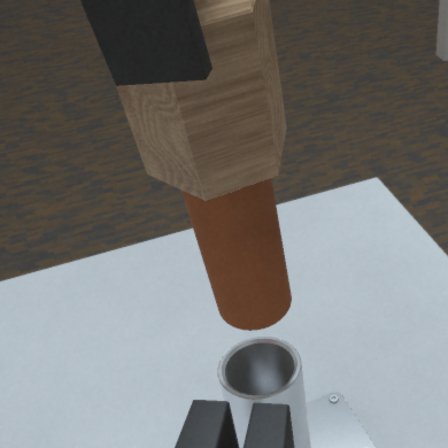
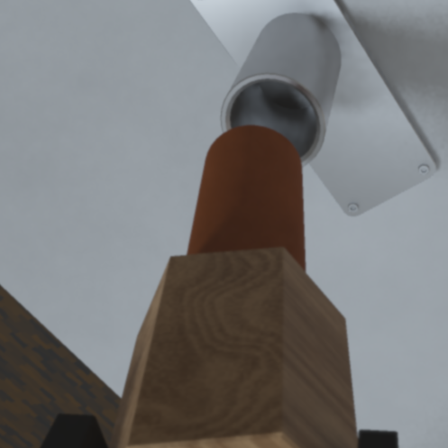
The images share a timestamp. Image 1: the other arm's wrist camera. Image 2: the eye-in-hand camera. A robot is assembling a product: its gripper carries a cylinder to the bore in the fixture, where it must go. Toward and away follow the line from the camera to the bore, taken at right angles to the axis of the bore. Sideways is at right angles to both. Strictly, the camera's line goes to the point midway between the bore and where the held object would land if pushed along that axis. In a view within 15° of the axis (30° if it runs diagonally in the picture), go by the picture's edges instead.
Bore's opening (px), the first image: [259, 365]
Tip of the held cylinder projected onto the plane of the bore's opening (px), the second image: [273, 117]

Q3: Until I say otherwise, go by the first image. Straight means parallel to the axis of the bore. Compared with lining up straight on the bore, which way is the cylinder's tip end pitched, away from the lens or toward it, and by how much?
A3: Away from the lens, 7.5°

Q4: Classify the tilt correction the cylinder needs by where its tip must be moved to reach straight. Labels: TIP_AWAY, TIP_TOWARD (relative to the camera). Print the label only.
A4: TIP_TOWARD
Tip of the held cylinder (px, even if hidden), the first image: [255, 304]
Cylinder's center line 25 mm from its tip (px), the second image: [250, 211]
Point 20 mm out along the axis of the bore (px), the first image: [253, 332]
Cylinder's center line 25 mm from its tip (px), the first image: [245, 259]
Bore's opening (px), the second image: [272, 125]

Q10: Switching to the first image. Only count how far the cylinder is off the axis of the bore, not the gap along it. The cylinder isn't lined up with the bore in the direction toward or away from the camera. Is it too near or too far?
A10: Too near

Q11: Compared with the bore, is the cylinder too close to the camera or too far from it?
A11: Too close

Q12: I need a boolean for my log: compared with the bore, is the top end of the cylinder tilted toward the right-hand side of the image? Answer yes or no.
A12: no

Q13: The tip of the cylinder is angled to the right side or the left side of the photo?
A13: It is angled to the right side.
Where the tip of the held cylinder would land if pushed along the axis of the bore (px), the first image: [266, 366]
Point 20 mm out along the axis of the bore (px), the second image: [262, 152]
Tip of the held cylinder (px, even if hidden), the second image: [254, 168]
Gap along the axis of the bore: 36.0 mm

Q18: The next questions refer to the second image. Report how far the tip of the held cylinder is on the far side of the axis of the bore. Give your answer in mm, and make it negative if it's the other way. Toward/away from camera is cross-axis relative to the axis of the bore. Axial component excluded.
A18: -2.7
